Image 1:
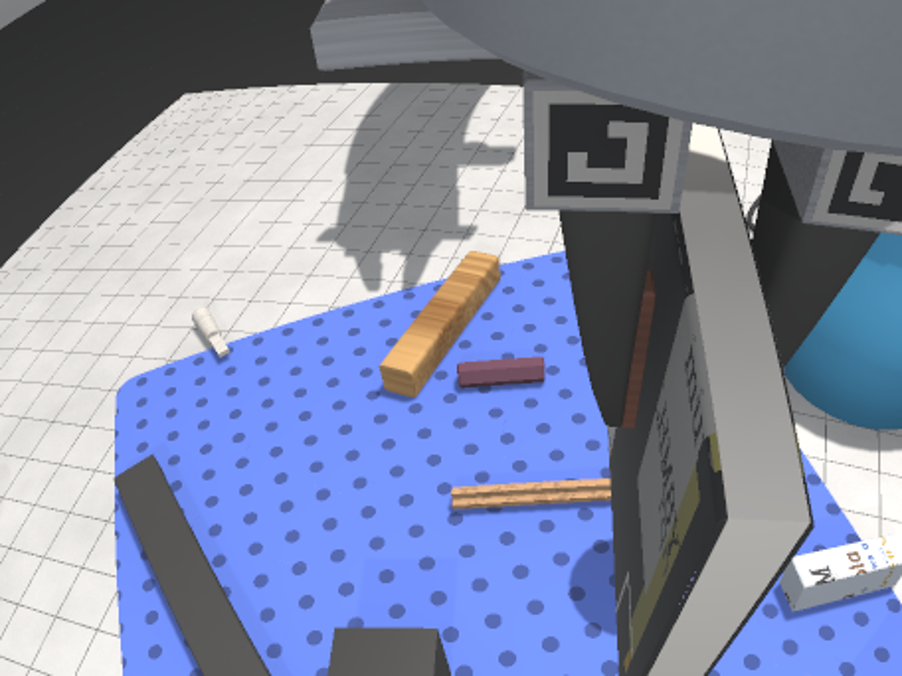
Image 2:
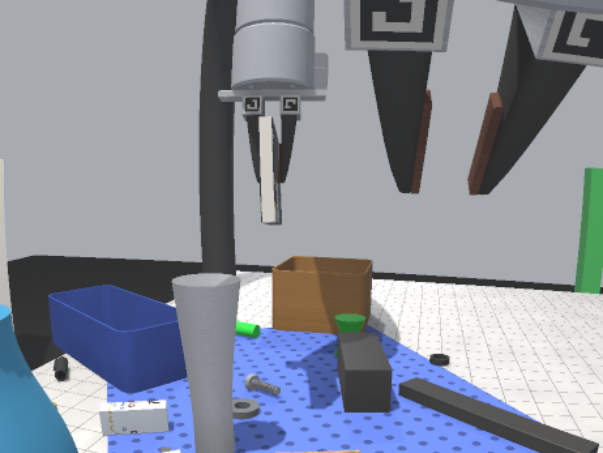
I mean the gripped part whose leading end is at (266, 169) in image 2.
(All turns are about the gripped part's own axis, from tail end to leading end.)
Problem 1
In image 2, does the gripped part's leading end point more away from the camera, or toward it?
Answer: toward
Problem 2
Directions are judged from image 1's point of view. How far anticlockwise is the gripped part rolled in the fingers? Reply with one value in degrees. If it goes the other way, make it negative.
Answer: -2
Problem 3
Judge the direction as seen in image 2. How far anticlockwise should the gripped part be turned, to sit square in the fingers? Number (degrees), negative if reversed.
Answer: -2
